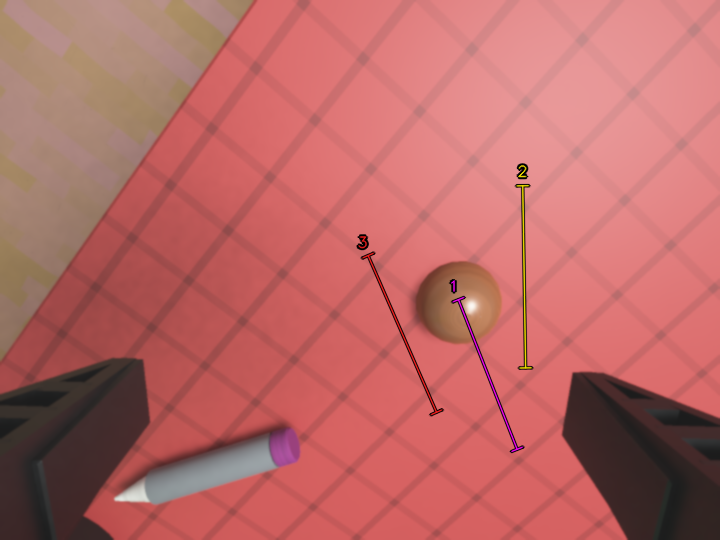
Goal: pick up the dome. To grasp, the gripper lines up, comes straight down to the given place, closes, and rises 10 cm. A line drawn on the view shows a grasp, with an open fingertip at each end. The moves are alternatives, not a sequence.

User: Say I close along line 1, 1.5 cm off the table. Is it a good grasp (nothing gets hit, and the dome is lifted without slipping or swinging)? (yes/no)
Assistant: no

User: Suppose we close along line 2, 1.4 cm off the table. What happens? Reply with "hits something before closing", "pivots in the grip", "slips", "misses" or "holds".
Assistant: misses
